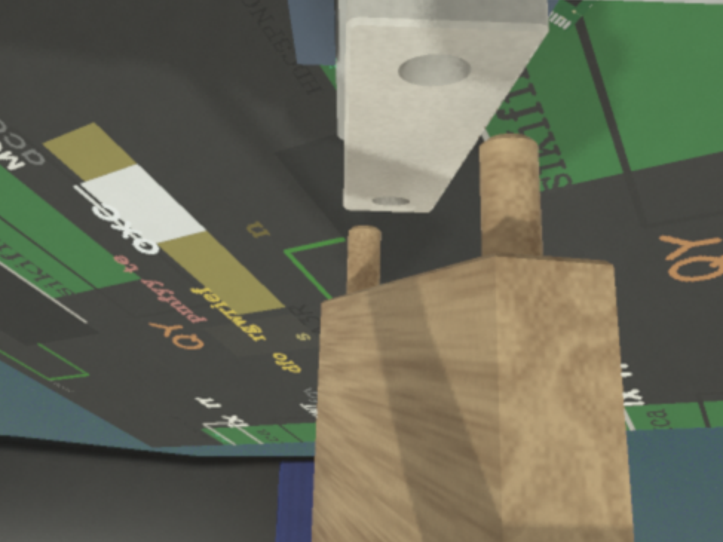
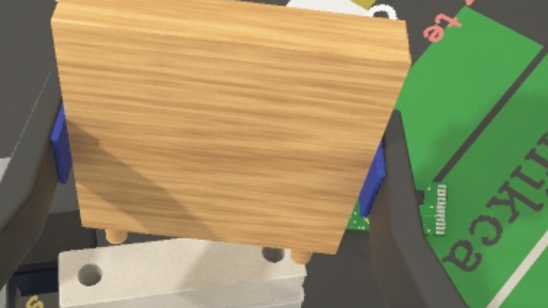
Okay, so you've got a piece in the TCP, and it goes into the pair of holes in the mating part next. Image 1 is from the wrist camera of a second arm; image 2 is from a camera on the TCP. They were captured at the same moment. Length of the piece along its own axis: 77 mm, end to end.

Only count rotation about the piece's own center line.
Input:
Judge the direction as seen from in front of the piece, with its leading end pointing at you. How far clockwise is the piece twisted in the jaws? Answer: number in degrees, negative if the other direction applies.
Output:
0

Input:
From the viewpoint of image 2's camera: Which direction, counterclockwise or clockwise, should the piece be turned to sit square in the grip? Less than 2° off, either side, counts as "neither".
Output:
neither
